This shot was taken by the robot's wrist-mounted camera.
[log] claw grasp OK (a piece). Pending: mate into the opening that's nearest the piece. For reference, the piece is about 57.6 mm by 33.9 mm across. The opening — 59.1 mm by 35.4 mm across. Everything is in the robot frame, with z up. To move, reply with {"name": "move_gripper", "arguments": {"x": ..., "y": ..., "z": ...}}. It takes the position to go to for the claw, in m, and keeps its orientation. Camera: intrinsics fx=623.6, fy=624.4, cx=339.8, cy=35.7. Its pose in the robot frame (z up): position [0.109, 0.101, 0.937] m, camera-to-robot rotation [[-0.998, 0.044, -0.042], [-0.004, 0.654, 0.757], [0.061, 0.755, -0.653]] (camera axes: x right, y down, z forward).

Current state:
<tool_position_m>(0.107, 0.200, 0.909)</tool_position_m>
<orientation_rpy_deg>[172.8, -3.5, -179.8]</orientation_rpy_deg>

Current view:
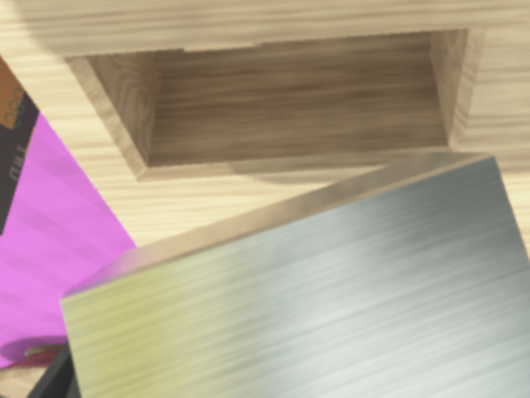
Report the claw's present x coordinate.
0.107 m
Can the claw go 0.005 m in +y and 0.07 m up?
{"name": "move_gripper", "arguments": {"x": 0.107, "y": 0.205, "z": 0.979}}
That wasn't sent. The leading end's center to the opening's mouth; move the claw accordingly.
{"name": "move_gripper", "arguments": {"x": 0.106, "y": 0.200, "z": 0.892}}
